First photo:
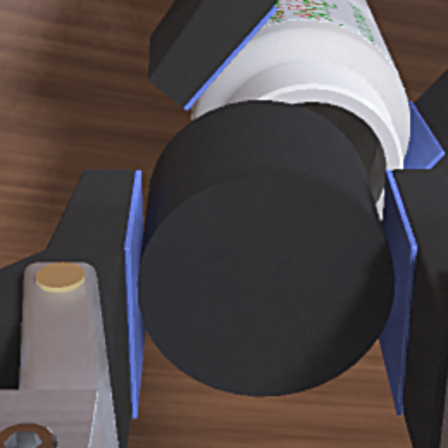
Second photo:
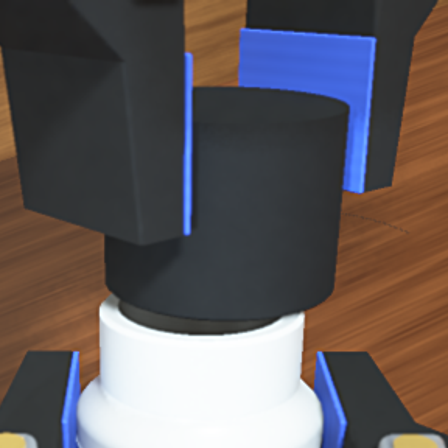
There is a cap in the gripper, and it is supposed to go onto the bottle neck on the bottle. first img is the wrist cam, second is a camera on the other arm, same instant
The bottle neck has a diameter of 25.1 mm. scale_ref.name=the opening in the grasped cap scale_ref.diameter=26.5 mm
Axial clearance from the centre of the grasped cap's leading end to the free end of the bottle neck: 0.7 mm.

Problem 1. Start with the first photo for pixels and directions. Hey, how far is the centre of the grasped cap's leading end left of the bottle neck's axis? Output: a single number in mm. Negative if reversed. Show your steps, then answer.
Leading end at (258, 201), bottle neck at (309, 173)
Gap along the axis ≈ 0.7 mm
Pushed straight on, it lands at (258, 199)
Its miss has a component of 53.6 px left
Scale that way ≈ 7.53 px/mm
Offset = 53.6 / 7.53 = 7.1 mm
Answer: 7.1

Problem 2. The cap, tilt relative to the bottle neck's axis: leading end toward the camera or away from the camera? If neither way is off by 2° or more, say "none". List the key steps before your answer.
If it were straight, the cap would be seen about 27° from end-on
It's seen about 27° from end-on
Its tail end leans 27 - 27 = 0°
Answer: none

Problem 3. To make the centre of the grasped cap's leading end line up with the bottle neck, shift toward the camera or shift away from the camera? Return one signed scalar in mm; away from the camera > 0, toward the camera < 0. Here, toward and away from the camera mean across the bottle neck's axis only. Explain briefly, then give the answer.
The first photo: leading end at (258, 201), bottle neck at (309, 173)
The second photo: leading end at (218, 281), bottle neck at (201, 305)
Let g be the gap along the axis, d the offset away from the first photo's camera, and s the offset to the right in the first photo
s ≈ -7.1 mm
In the first photo it looks 2.5 mm out along the axis: 0.44 g + 0.89 d + 0.05 s = 2.5
In the second photo it looks 3.1 mm out along the axis: 0.94 g + 0.21 d - 0.26 s = 3.1
Solving: g = 0.7 mm, d = 2.9 mm
Answer: -2.9
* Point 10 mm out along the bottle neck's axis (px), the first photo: (315, 208)
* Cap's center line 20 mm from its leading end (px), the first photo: (265, 279)
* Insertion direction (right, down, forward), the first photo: [-0.02, -0.42, 0.91]
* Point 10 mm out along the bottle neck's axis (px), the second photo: (203, 225)
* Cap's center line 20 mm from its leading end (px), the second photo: (224, 124)
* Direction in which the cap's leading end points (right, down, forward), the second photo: [-0.01, 0.91, 0.41]
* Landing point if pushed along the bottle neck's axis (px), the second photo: (218, 286)
